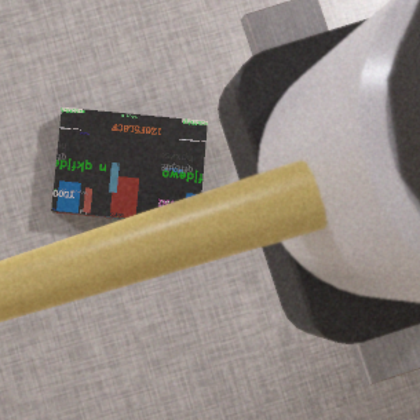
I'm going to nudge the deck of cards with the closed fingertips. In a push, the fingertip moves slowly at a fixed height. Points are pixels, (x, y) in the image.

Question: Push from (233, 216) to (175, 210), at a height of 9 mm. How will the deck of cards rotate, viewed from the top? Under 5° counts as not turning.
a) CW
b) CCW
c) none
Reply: a
